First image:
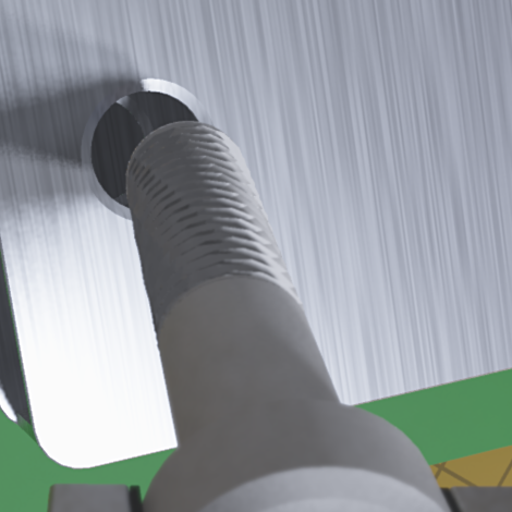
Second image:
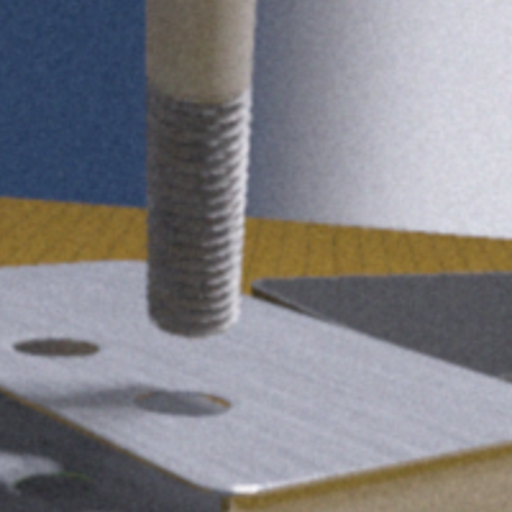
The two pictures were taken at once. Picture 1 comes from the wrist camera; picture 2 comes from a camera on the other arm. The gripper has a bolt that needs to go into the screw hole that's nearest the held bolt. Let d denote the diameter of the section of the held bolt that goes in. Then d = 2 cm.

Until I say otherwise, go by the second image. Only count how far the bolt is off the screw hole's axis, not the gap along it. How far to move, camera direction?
3.6 mm away from the camera.

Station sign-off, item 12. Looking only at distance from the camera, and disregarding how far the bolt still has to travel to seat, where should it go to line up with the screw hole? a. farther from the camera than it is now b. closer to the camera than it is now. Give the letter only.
a

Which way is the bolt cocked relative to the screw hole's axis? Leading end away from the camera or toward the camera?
away

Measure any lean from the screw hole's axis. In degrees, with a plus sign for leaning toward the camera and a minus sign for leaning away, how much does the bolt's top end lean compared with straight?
+24°

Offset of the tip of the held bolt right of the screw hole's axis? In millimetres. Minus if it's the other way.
1.2

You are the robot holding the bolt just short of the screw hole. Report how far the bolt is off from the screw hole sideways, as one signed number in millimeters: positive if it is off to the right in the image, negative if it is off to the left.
+1.2 mm

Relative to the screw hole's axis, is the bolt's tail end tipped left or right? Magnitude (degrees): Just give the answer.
left, 1 deg
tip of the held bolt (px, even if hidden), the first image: (184, 174)
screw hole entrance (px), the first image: (150, 151)
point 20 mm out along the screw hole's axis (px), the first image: (187, 152)
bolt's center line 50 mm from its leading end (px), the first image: (228, 323)
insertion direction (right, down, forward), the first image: [-0.21, -0.12, 0.97]
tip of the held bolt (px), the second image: (192, 313)
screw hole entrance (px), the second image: (183, 400)
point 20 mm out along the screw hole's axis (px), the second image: (187, 310)
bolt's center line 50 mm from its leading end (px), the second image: (198, 98)
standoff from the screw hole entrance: 20.1 mm
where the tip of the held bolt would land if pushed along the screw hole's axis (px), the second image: (188, 404)
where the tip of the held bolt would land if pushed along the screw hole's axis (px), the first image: (147, 172)

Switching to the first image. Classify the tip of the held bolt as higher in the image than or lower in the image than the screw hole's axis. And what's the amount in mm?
lower, 3.7 mm

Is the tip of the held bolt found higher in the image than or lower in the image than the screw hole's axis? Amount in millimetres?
lower, 3.7 mm
